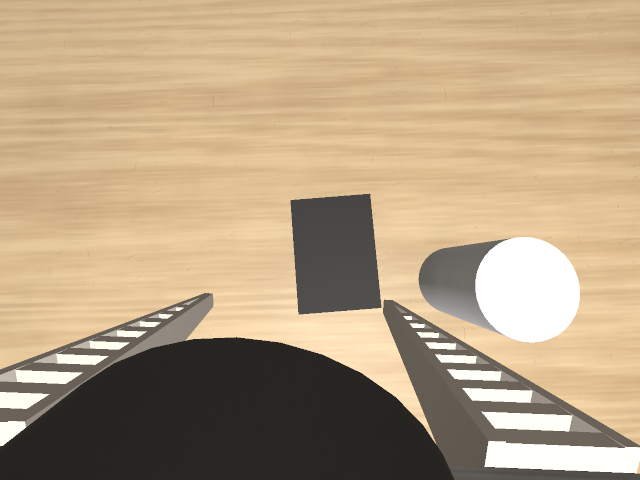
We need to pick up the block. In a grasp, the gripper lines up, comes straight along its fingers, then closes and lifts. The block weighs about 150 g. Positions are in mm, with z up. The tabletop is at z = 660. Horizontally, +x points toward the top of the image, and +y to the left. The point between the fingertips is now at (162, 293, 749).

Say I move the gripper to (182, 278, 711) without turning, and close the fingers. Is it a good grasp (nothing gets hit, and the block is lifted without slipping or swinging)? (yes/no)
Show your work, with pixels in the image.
Open fingertips: (265, 257) and (393, 261)
Their height above the table: 51 mm
Way in: clear.
Between the pads: nothing. They close 3 mm short of it.
Answer: no

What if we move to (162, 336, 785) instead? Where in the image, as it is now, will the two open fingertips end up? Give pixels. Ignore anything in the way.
(34, 313) and (273, 322)

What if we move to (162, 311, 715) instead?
(204, 292) and (337, 297)

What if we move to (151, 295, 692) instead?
(244, 306) and (360, 310)
